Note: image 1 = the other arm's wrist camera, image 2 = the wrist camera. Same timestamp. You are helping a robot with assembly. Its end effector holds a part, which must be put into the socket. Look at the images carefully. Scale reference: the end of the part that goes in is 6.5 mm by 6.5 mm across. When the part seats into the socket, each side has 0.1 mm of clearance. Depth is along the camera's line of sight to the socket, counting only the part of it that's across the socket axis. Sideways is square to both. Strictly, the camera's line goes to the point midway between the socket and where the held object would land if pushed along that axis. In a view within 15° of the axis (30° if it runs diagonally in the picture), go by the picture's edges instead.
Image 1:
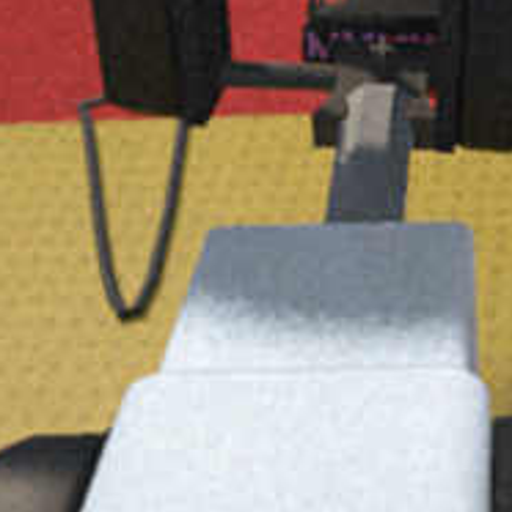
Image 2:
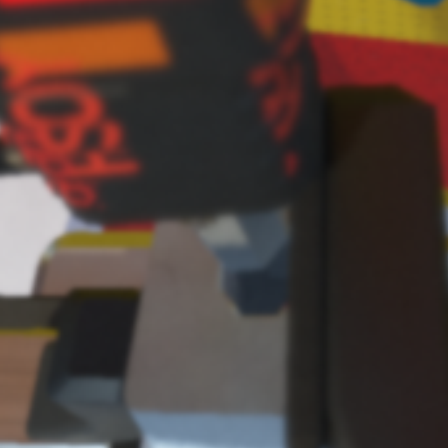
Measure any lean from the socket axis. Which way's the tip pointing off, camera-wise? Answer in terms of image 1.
Away from the camera.
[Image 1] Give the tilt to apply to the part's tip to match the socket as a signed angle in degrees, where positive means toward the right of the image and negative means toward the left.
-2°
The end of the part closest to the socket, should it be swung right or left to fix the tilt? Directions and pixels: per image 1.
It should be swung left.
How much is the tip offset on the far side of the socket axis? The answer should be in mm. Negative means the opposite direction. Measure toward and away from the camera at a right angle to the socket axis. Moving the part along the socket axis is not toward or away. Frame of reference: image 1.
0.0
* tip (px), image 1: x=363, y=235
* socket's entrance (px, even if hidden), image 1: x=349, y=316
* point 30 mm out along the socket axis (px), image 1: x=390, y=74
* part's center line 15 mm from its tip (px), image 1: x=380, y=103
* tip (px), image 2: x=248, y=222
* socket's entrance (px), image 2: x=262, y=267
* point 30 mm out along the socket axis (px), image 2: x=200, y=72
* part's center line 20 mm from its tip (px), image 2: x=196, y=127
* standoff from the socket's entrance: 8.2 mm
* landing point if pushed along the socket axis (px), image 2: x=262, y=267
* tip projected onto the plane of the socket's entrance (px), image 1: x=349, y=316
